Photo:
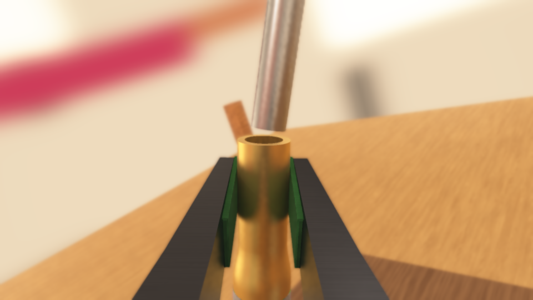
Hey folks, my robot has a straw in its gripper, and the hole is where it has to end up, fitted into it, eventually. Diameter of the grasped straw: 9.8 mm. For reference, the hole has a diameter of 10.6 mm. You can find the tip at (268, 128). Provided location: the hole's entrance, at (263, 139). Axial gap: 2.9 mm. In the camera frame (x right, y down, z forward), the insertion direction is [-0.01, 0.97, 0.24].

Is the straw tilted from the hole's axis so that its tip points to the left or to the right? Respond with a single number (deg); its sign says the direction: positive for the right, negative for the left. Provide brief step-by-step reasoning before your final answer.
Tip at (268, 128)
20 mm back along its center line: (278, 54)
If it were straight, that would be at (269, 53)
The difference has a component of 9.4 px to the right
At about 3.79 px/mm, that's 9.4 / 3.79 = 2.5 mm
Its tail end leans asin(2.5 / 20) = 7° that way, so its tip points to the left
Answer: -7
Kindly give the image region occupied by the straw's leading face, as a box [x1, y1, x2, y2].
[250, 125, 285, 131]
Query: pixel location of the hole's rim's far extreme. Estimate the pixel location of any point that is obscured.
(264, 135)
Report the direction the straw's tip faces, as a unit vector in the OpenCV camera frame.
[-0.14, 0.98, 0.17]
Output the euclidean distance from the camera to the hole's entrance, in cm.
8.8 cm
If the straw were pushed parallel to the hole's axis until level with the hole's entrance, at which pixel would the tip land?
(268, 138)
